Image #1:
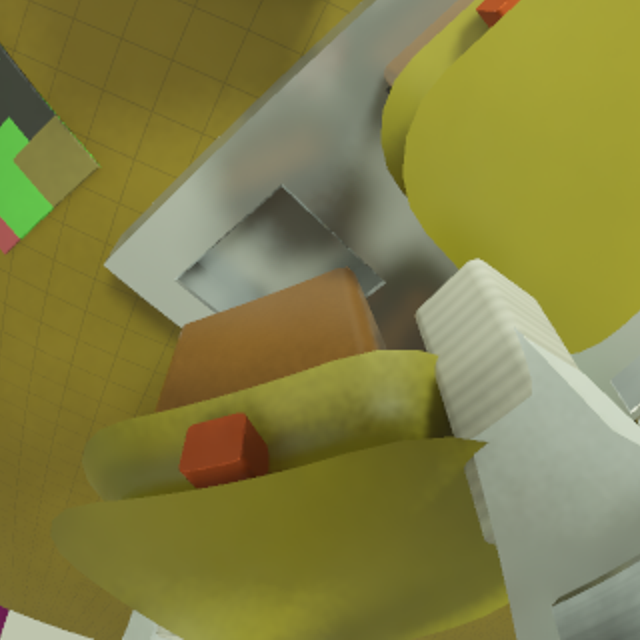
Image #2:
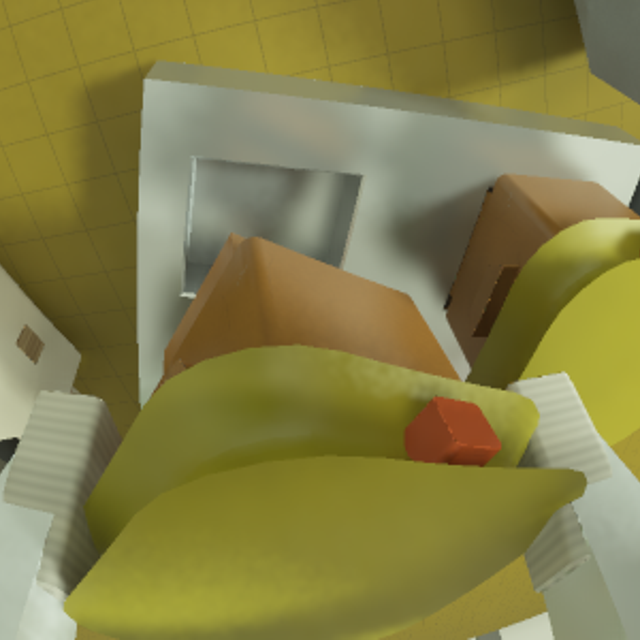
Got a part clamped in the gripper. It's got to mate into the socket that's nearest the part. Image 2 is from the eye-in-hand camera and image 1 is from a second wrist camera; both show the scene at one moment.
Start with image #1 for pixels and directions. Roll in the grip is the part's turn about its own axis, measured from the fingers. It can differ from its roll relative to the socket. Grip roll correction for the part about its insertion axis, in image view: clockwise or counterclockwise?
counterclockwise
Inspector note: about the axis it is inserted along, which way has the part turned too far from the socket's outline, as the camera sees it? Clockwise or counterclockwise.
clockwise
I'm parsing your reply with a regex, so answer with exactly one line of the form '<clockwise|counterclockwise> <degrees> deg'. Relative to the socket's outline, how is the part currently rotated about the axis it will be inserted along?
clockwise 20 deg
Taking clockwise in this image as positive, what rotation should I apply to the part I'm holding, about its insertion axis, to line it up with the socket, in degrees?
-20°
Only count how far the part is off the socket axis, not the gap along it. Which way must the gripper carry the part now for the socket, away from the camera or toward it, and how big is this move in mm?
Toward the camera, 6 mm.
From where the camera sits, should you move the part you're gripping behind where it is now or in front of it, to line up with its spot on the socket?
In front
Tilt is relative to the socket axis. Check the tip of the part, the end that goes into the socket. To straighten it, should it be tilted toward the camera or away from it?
Toward the camera
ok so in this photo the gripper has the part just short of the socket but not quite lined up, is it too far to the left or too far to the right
too far to the right
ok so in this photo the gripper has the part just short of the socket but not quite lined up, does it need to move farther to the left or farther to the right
farther to the left
